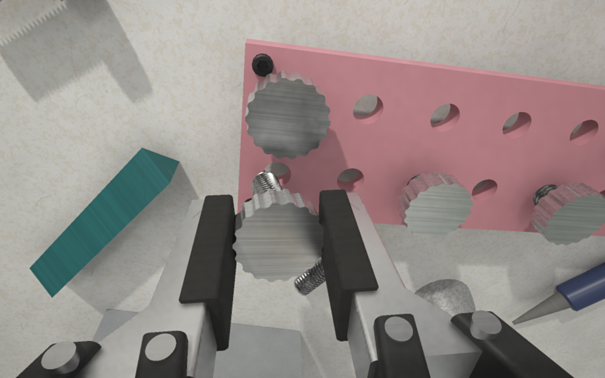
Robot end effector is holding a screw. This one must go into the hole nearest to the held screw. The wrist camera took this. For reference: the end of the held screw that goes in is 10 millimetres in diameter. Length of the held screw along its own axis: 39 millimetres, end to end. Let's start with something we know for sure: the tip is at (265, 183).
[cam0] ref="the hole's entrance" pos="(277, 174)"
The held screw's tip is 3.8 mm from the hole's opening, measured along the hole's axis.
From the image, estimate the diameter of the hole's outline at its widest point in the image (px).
28 px

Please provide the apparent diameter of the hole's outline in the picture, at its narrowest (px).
24 px

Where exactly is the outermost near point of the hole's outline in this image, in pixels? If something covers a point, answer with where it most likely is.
(276, 162)

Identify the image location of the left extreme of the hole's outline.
(262, 174)

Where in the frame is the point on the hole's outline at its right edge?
(291, 174)

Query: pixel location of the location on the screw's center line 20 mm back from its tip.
(271, 209)

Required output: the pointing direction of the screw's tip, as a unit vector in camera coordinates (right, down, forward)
[-0.20, -0.41, 0.89]

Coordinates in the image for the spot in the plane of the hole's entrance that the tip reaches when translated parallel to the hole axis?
(265, 178)

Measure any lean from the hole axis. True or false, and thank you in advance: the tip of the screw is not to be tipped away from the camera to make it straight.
True

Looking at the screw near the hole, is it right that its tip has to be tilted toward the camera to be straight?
Yes

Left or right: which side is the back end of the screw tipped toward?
Right

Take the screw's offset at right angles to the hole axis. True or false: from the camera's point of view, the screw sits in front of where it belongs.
False

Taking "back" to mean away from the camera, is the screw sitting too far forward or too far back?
too far back

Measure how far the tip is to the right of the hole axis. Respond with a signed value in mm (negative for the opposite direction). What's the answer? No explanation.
-4.2

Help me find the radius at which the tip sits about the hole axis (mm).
4.5 mm
